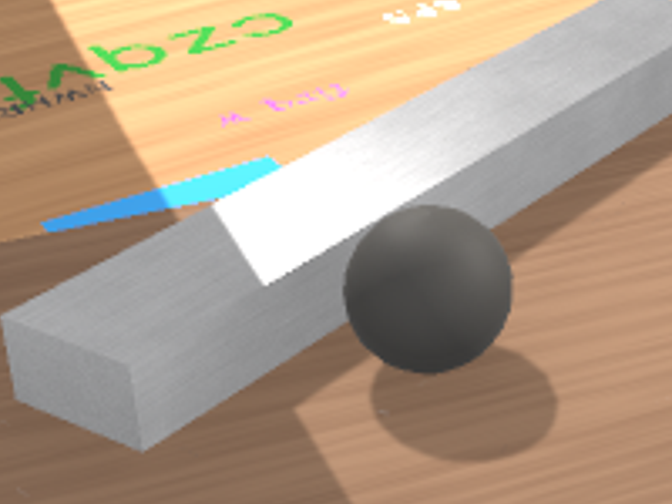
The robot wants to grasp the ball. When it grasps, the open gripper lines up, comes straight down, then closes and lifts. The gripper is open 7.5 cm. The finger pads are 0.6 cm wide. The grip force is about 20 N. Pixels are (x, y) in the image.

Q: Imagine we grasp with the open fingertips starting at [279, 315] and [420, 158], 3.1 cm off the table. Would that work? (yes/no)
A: no
